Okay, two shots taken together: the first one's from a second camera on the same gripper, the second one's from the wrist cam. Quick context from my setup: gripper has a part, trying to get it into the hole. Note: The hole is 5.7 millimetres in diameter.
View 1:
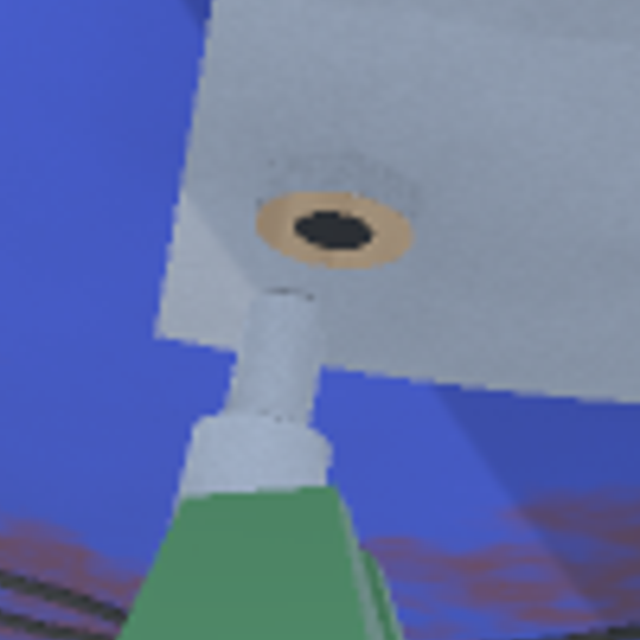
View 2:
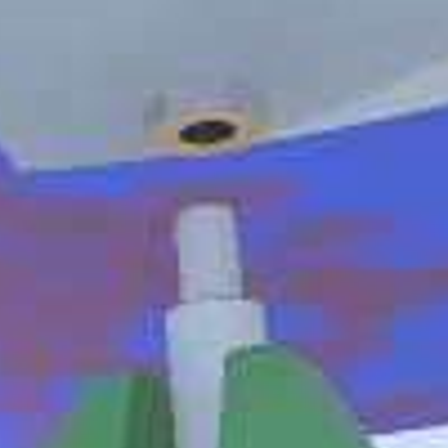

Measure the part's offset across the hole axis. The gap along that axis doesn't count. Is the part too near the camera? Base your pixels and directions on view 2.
No
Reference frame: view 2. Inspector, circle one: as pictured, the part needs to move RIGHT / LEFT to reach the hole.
Right
